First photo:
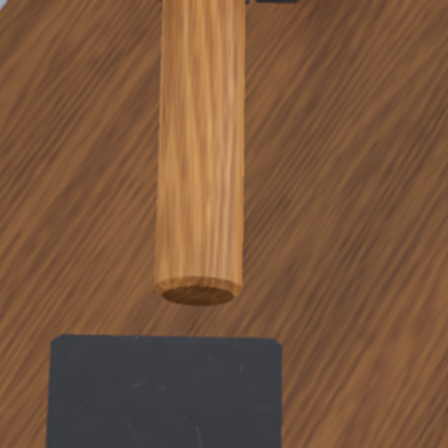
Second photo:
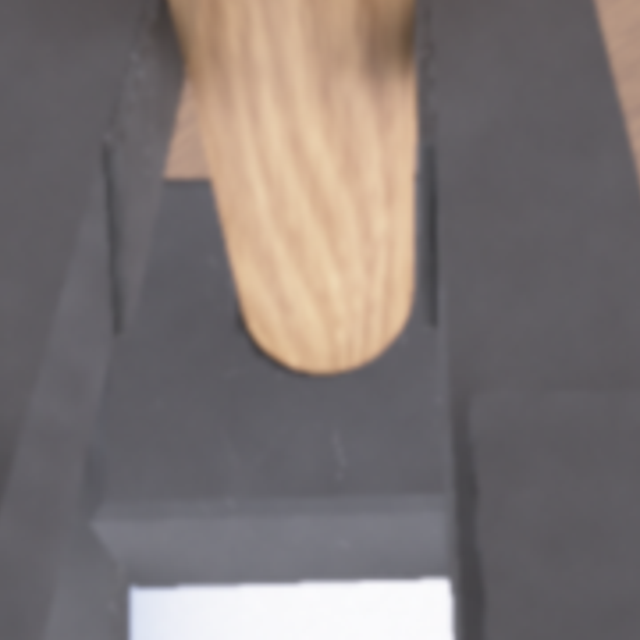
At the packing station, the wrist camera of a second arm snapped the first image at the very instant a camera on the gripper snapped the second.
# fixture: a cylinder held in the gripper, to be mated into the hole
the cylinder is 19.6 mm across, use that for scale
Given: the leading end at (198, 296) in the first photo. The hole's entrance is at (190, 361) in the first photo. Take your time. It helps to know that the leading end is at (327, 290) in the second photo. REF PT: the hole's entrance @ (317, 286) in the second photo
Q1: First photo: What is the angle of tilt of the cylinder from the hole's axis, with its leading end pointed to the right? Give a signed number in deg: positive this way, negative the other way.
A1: 0
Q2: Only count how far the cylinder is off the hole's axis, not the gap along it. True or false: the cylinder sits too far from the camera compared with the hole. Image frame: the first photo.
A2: False
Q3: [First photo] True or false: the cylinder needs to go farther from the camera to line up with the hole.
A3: True
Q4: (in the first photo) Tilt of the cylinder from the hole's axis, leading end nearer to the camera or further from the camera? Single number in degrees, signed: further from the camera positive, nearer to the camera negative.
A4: 0
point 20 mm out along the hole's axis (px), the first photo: (191, 276)
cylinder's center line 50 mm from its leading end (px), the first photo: (202, 90)
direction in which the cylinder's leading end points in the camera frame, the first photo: [-0.01, 0.98, -0.18]
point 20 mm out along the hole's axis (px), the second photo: (311, 236)
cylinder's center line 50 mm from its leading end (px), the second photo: (310, 140)
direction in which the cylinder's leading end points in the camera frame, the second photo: [-0.04, 0.49, 0.87]
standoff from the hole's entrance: 14 mm
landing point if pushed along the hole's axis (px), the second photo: (330, 323)
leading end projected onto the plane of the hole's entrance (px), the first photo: (196, 357)
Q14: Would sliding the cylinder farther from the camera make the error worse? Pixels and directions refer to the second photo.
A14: No
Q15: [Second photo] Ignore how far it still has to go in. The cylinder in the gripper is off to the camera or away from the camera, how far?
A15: To the camera, 5 mm.
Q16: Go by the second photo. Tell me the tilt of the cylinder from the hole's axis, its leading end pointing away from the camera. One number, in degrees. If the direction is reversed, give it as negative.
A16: 0
